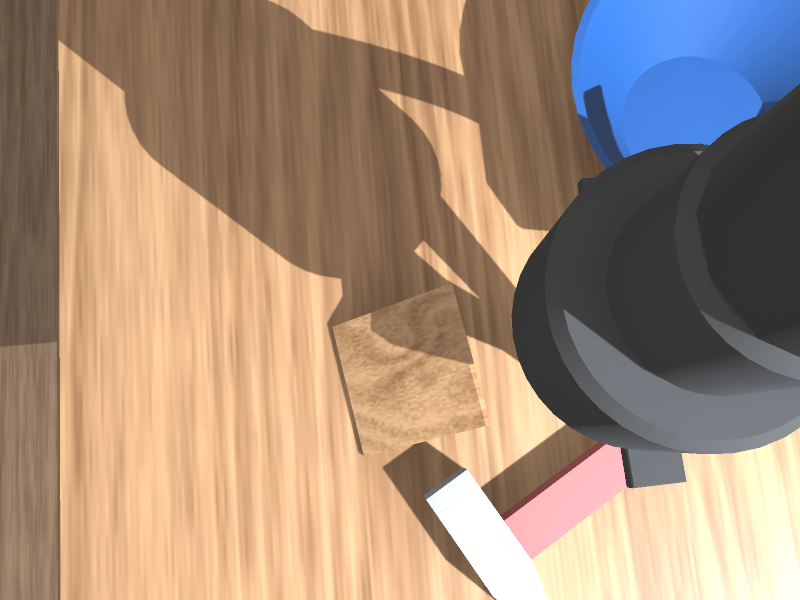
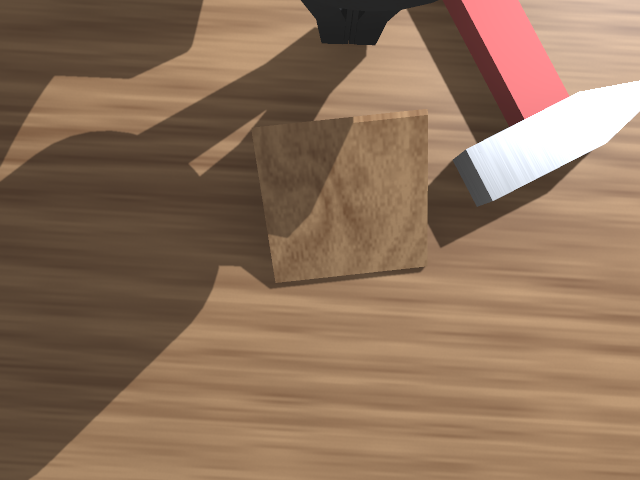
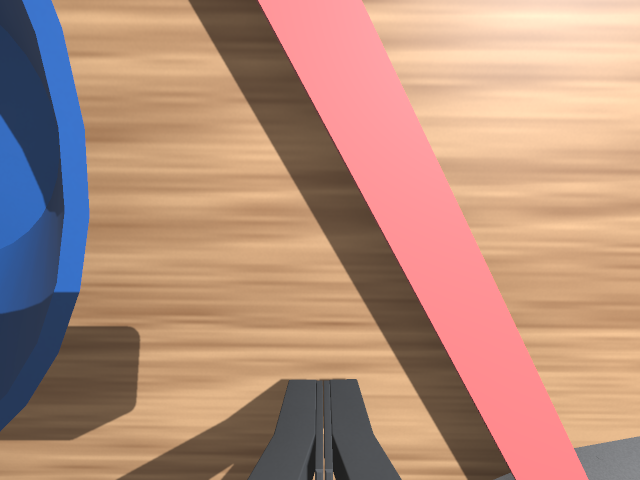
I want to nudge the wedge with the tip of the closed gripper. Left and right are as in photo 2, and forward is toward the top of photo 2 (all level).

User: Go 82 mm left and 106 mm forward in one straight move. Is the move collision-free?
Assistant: No.
